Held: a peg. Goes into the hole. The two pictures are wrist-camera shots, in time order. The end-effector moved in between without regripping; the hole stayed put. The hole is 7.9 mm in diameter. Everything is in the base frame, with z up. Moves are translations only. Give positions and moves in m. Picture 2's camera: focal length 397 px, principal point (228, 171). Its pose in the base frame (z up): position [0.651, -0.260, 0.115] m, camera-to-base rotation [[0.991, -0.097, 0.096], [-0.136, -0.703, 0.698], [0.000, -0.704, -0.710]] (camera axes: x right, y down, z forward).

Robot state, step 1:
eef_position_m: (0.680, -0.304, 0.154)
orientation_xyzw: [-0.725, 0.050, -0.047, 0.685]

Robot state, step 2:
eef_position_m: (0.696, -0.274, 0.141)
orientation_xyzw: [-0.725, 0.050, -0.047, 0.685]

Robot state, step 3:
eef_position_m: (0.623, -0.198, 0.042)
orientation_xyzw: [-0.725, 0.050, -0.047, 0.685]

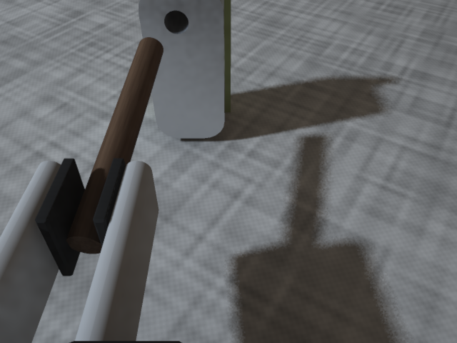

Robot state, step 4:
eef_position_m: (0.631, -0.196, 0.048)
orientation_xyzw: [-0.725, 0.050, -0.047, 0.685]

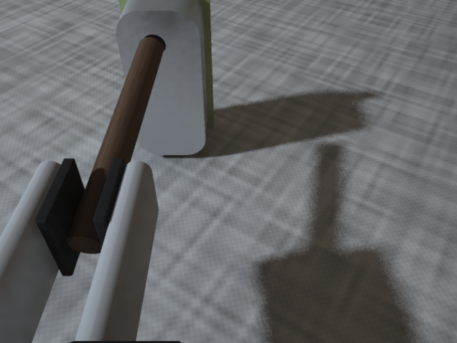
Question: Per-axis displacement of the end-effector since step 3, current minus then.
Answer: (0.008, 0.002, 0.006)
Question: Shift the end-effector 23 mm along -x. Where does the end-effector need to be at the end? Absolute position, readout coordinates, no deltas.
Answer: (0.608, -0.196, 0.048)
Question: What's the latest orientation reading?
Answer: [-0.725, 0.050, -0.047, 0.685]
